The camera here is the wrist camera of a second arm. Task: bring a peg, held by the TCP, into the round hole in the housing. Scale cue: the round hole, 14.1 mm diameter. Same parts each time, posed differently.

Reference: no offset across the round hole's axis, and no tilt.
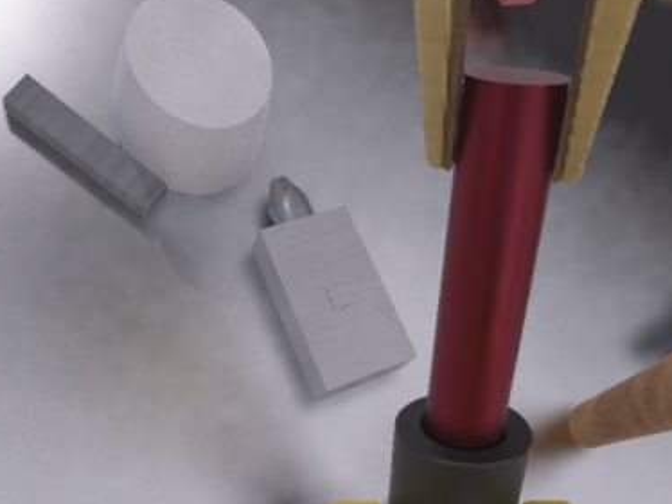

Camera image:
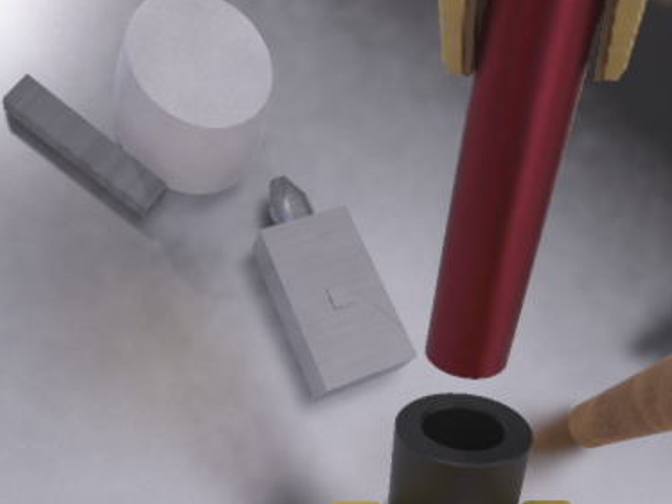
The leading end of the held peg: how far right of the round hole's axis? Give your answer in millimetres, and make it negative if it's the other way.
-1.4

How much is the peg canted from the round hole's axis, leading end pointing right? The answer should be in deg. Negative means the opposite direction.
-4

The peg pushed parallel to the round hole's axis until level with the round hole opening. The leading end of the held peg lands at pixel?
(456, 421)

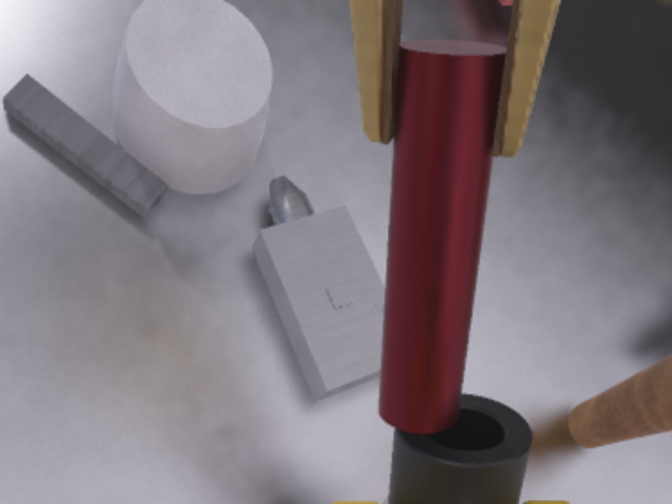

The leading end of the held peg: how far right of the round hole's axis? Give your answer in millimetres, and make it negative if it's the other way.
-7.9

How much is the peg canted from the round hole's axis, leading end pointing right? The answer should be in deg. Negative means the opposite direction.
1

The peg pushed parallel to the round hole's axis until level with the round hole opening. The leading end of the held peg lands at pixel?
(416, 426)

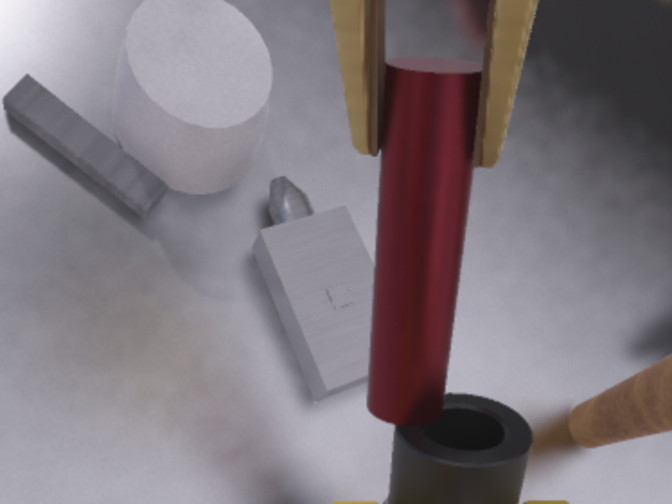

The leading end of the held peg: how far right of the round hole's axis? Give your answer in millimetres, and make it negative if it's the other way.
-10.5

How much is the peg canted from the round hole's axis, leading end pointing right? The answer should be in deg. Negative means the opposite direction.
0

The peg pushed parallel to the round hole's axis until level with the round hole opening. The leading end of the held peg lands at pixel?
(404, 406)

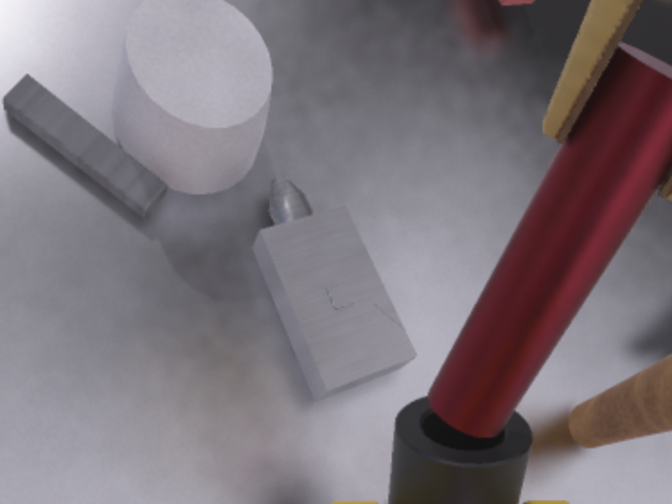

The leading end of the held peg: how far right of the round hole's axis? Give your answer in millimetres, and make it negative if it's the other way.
-0.1

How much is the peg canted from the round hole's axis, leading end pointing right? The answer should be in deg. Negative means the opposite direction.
-19

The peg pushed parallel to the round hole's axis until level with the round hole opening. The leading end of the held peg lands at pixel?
(461, 438)

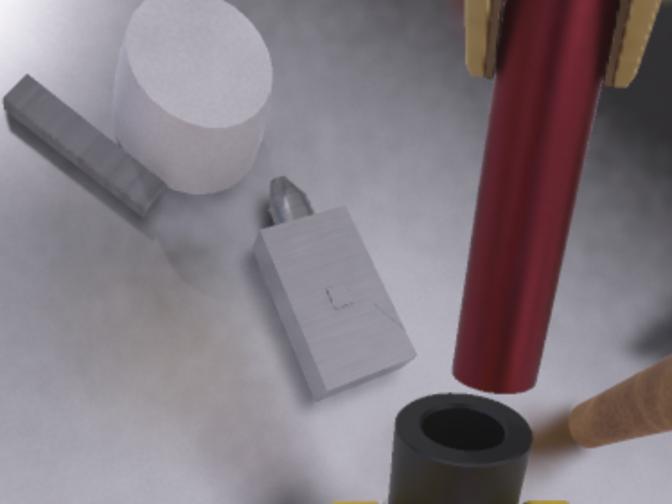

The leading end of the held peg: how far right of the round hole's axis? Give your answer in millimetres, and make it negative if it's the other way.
3.5

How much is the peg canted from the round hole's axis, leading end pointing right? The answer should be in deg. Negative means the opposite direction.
0

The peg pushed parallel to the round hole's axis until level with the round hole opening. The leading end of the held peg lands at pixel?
(483, 435)

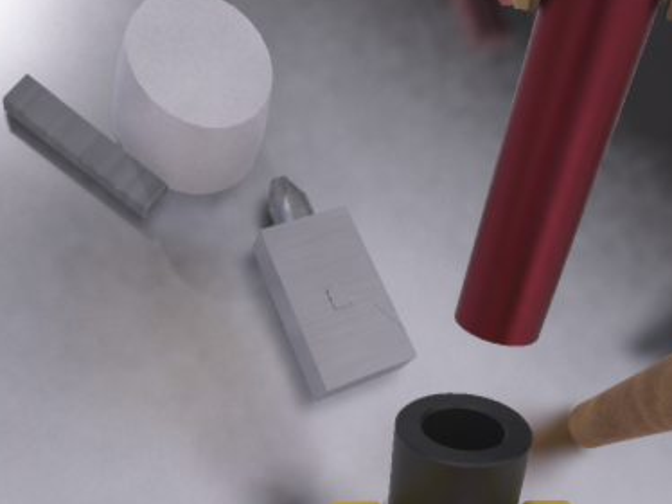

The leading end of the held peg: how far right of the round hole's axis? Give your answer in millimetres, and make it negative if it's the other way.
2.6

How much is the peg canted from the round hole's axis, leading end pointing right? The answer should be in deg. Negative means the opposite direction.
-8

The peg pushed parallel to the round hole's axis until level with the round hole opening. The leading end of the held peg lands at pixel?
(479, 428)

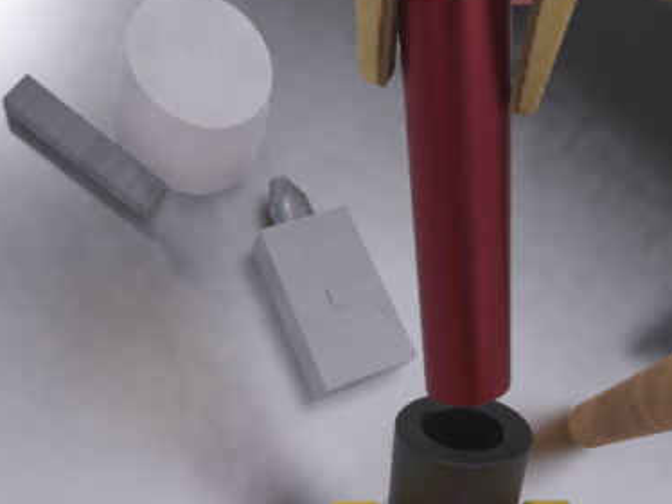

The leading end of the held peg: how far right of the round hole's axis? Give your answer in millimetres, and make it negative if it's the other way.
-0.4

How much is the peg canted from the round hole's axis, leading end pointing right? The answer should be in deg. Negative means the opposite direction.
10

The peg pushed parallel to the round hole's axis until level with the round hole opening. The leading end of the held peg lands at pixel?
(460, 436)
